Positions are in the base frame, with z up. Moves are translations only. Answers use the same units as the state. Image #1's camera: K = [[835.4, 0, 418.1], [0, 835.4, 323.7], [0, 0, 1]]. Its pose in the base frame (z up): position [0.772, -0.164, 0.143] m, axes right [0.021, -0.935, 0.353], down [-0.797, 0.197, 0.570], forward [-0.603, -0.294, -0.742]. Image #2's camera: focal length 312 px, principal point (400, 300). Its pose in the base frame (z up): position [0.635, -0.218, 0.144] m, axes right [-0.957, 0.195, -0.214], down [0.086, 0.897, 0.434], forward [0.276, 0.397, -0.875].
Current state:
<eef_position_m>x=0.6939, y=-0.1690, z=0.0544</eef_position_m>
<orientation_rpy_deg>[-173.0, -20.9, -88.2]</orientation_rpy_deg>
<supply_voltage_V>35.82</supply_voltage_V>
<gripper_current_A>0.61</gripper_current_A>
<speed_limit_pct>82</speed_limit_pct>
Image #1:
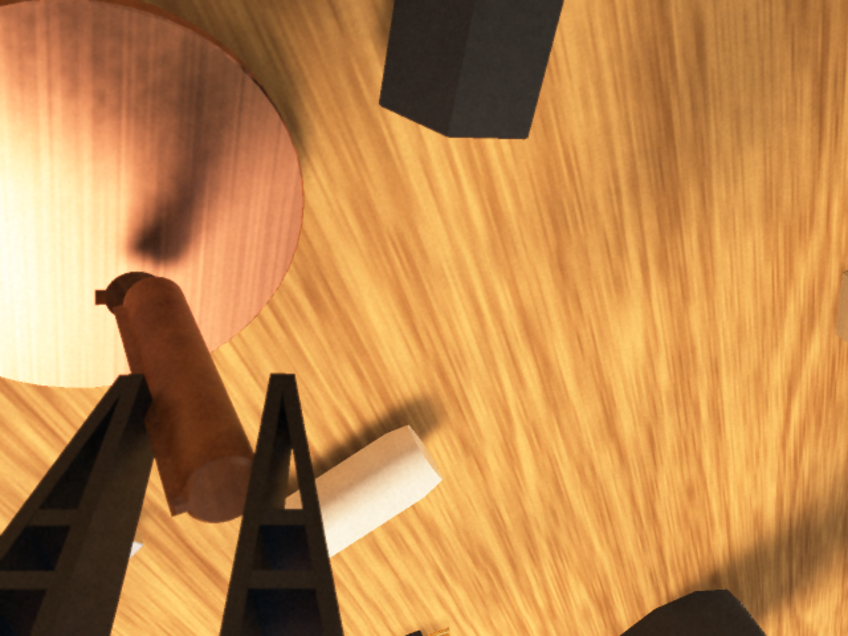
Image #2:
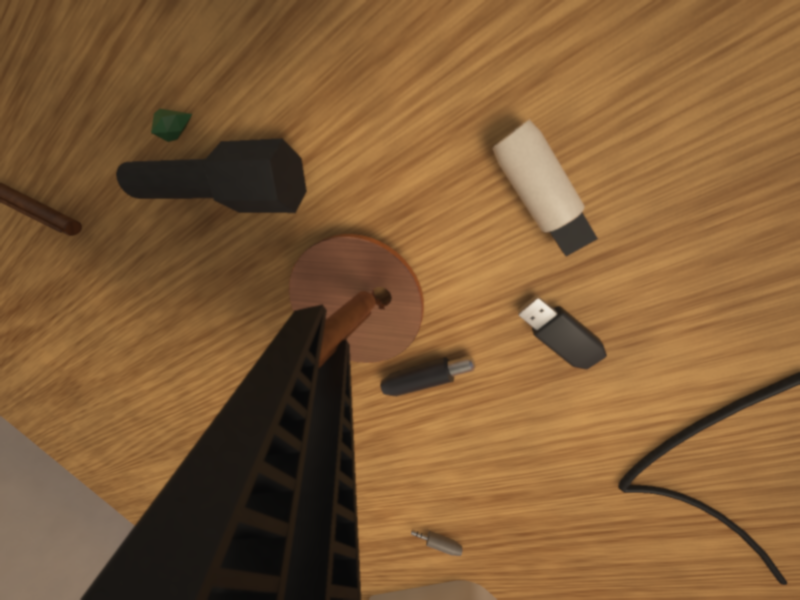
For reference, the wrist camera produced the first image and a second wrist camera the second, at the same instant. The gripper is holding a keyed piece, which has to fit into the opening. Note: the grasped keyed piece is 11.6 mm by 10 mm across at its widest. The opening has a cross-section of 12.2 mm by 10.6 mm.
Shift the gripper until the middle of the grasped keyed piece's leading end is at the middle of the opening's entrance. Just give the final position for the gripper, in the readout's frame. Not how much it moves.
x=0.6896, y=-0.1662, z=0.0455
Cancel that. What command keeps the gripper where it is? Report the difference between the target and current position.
x=0.0000, y=0.0000, z=0.0000
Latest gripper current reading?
0.61 A
